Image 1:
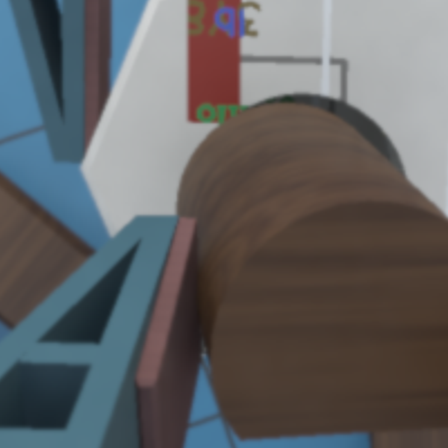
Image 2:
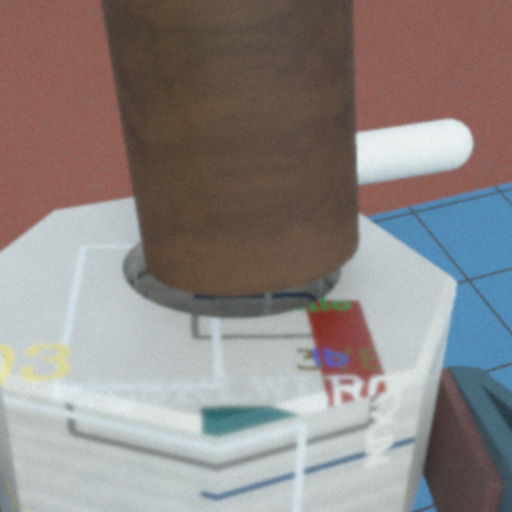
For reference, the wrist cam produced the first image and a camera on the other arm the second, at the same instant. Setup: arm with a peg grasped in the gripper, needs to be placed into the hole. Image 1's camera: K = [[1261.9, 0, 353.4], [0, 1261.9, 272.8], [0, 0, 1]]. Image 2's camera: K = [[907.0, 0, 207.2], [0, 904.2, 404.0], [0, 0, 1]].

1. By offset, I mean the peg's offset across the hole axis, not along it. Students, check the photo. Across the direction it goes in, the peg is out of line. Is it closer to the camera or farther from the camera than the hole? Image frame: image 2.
Farther
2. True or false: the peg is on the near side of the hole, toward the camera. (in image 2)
False
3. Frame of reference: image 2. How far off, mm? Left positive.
-2 mm
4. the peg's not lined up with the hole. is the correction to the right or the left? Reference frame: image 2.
to the left
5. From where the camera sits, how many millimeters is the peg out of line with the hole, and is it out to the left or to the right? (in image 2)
2 mm, to the right
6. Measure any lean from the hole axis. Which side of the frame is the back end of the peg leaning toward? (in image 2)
Left
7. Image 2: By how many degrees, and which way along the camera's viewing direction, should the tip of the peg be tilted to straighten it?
2° away from the camera
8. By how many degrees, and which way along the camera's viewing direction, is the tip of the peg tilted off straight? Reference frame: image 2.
2° toward the camera
